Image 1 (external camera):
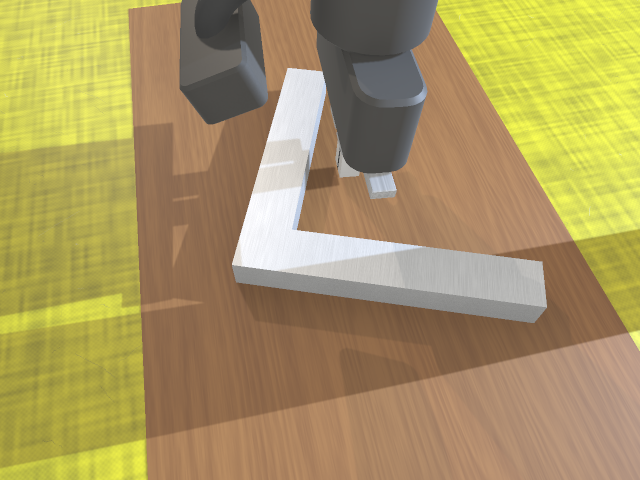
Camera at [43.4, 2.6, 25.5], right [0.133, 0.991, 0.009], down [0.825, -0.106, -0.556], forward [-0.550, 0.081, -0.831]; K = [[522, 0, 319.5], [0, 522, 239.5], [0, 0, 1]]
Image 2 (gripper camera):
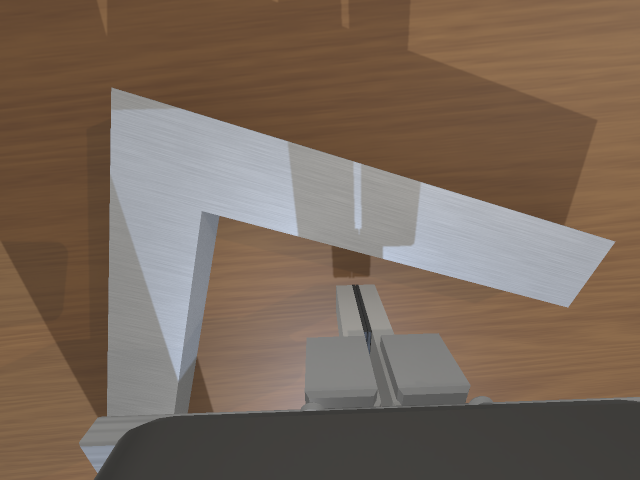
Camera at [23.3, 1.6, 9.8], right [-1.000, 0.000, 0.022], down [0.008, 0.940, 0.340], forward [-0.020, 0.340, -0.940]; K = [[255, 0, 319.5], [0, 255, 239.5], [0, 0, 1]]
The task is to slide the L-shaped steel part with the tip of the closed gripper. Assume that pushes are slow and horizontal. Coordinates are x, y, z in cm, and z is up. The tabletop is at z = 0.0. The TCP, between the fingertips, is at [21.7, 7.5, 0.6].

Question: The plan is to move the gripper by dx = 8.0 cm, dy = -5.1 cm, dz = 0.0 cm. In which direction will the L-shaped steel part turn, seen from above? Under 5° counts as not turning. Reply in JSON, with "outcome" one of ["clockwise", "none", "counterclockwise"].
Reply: {"outcome": "counterclockwise"}
